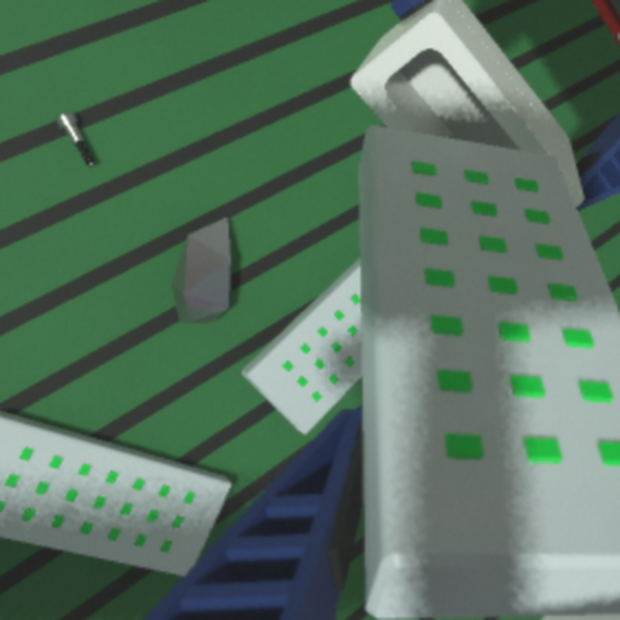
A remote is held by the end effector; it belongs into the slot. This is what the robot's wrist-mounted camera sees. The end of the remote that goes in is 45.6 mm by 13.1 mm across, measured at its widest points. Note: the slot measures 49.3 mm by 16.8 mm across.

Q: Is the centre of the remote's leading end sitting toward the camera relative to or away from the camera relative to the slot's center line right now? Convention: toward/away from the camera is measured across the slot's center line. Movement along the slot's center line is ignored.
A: Away
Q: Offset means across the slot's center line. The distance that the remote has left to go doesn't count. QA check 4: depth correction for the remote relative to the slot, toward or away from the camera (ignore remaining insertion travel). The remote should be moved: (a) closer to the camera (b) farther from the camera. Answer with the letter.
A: a
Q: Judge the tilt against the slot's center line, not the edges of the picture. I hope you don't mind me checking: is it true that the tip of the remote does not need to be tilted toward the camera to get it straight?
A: Yes
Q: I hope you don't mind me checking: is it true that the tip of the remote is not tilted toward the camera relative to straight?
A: No
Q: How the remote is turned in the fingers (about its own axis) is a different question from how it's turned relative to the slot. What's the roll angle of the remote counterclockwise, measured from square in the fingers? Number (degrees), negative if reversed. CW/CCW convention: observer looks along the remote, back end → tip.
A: -19
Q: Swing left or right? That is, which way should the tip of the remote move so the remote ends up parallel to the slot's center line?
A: Right
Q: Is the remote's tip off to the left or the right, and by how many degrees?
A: The left, 10°
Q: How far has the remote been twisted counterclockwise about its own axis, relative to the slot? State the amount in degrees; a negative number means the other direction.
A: 37
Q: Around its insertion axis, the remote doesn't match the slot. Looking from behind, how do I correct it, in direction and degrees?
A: Clockwise by 37°
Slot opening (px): (471, 142)
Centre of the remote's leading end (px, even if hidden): (459, 162)
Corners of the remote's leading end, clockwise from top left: (371, 126), (552, 158), (539, 195), (362, 168)
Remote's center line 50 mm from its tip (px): (489, 302)
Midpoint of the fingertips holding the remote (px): (521, 418)
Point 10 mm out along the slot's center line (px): (469, 156)
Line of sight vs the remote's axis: 32°
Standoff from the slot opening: 9 mm
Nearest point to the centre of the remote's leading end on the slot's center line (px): (469, 155)
